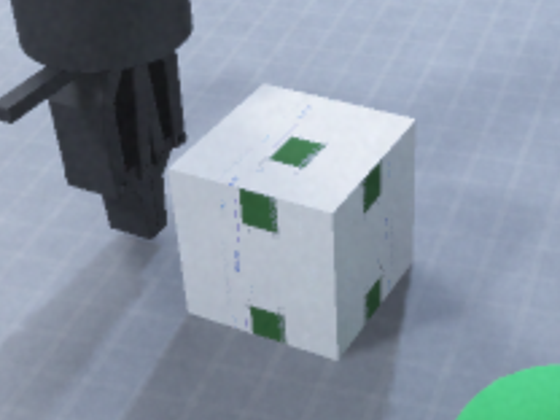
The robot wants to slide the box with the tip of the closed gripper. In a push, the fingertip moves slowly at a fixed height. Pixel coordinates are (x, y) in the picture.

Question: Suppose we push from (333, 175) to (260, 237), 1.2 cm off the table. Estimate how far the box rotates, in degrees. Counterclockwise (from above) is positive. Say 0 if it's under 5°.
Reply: 32
